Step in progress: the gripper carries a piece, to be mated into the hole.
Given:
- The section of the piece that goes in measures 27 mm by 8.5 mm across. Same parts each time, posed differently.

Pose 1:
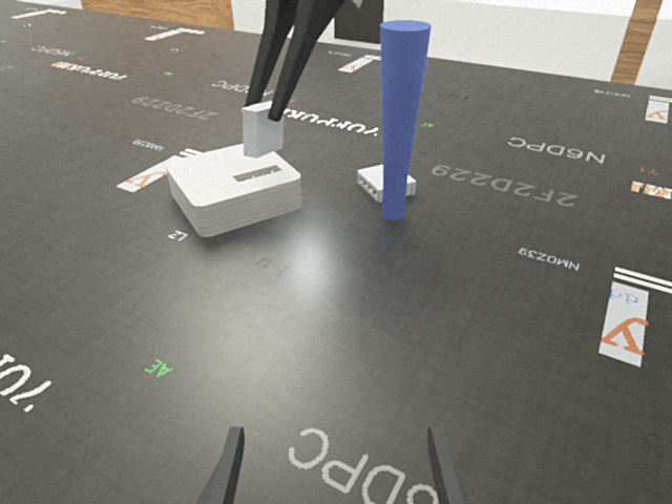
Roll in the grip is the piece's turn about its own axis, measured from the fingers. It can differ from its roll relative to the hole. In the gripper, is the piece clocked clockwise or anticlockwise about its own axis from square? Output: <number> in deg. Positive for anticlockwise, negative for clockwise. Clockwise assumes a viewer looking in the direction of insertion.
13

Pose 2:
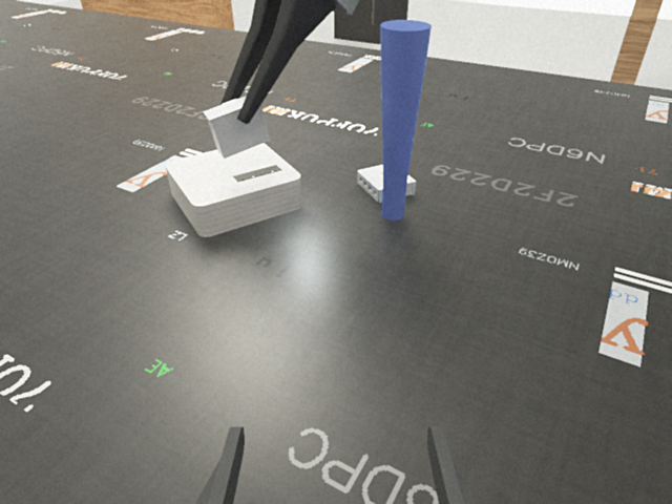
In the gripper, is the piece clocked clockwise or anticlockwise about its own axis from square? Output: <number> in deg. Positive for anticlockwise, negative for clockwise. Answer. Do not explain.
-10
